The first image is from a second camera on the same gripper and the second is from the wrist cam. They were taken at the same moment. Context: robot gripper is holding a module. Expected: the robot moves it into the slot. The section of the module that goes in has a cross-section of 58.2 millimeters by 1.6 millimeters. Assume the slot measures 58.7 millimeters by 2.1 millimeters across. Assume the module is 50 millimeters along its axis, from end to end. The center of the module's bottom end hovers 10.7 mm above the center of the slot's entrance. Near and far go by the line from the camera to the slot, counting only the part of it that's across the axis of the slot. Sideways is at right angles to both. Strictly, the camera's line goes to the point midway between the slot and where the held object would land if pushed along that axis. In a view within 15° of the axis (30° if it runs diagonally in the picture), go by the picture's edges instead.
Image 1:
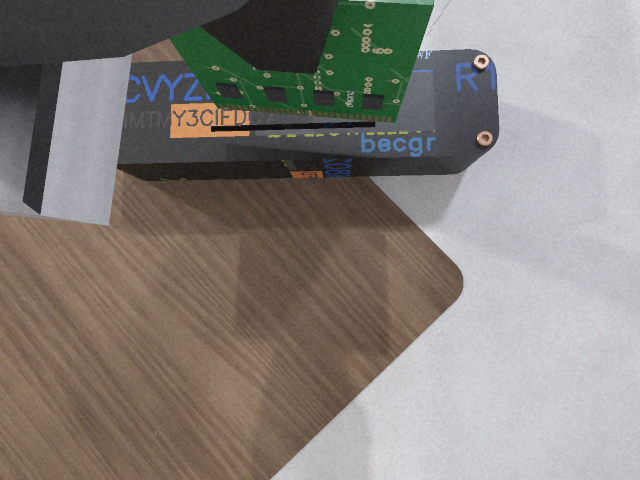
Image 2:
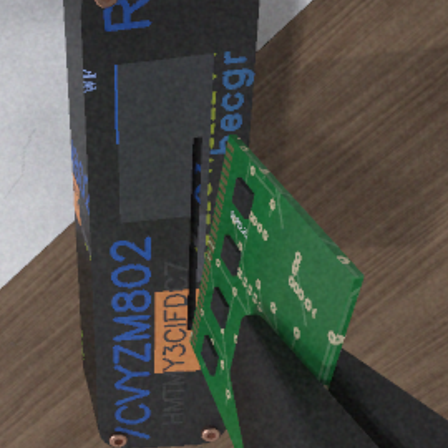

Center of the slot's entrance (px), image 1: (292, 126)
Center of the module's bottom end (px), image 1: (305, 113)
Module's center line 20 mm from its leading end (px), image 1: (298, 79)
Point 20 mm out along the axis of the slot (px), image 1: (283, 101)
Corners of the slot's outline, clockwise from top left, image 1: (212, 126), (374, 121), (374, 127), (212, 131)
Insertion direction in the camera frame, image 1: [0.06, 0.08, 1.00]
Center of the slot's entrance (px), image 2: (193, 240)
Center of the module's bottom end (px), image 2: (210, 245)
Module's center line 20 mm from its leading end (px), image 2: (242, 301)
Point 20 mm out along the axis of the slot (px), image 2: (224, 290)
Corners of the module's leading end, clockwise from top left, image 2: (227, 137), (235, 137), (196, 338), (189, 337)
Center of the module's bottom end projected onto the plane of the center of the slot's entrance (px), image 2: (194, 221)
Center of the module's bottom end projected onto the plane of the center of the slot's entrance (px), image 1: (308, 126)

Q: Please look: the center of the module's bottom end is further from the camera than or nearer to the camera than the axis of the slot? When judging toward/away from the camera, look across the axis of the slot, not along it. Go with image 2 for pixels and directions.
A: Nearer

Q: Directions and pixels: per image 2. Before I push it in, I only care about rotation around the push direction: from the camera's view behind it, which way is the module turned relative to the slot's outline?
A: Clockwise

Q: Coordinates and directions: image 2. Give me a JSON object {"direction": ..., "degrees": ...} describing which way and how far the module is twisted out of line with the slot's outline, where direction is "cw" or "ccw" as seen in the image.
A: {"direction": "cw", "degrees": 7}

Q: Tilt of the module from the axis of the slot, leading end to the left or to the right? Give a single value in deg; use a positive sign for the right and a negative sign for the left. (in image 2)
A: 2

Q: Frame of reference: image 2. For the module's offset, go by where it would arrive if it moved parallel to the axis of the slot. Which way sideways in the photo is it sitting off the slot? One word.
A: right

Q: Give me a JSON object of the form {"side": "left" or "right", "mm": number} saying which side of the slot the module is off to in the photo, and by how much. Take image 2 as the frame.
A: {"side": "right", "mm": 2.7}

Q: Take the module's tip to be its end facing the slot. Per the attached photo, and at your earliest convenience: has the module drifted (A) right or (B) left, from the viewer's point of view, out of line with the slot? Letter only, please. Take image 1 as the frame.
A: A

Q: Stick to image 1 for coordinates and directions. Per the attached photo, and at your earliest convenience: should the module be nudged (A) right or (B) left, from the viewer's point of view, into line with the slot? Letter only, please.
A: B

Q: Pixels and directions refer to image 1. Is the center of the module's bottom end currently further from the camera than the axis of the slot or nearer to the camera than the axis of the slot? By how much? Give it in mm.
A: Nearer, 1.6 mm

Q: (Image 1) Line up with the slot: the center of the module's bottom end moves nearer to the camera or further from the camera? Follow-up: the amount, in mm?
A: Further, 1.6 mm
